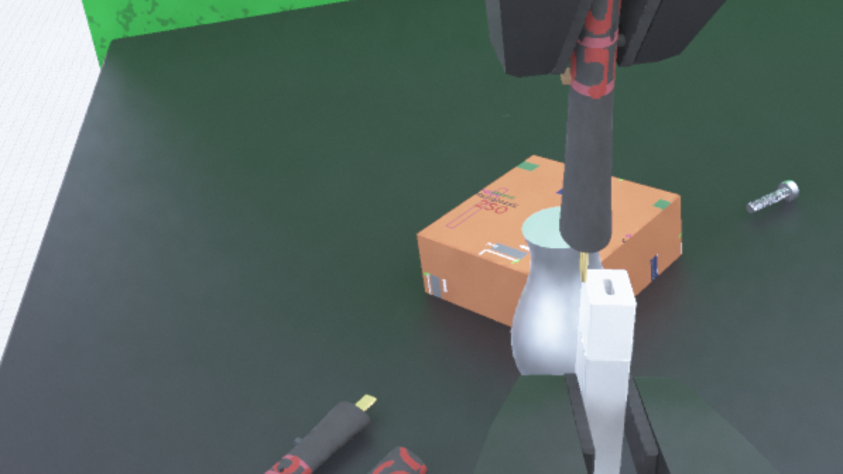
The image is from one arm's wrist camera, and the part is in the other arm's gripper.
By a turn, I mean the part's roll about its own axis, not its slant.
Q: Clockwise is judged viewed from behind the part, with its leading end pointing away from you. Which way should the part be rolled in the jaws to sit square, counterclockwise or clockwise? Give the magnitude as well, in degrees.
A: counterclockwise, 22.4 deg

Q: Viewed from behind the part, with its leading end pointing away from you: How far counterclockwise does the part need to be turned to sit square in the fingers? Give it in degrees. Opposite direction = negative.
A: +22.4

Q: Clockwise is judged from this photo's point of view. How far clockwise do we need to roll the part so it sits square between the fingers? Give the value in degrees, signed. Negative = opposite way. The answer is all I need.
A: -22.4
